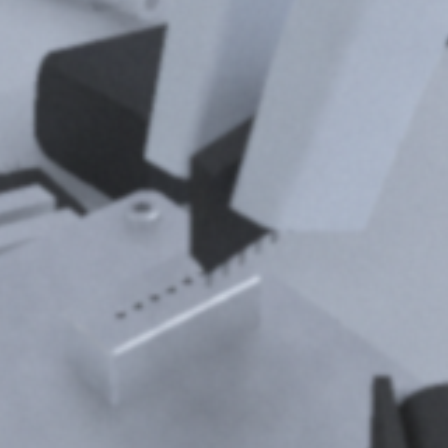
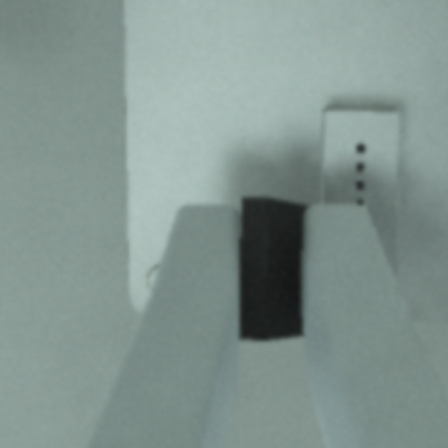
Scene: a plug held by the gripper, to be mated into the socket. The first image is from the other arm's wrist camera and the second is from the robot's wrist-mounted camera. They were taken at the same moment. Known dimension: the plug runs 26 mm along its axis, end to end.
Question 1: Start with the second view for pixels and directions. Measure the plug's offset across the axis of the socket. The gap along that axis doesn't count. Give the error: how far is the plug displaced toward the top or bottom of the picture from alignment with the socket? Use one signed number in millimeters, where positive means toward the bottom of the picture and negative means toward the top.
+10.0 mm

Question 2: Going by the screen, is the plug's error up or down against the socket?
The error is down on the screen.

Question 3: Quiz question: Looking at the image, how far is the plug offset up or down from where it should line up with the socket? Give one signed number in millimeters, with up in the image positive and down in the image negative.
-10.0 mm

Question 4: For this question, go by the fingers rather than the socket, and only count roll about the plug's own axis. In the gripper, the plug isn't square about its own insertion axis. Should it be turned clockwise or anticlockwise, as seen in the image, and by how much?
anticlockwise, 3°

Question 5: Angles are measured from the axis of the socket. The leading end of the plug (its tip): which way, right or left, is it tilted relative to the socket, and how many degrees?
Right, 18°

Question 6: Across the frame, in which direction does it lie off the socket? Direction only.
left

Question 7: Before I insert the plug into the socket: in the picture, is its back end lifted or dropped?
Lifted

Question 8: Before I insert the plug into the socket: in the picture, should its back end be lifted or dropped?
Dropped

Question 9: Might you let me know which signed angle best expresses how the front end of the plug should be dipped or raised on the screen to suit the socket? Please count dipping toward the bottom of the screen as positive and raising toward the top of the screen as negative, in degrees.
-12°
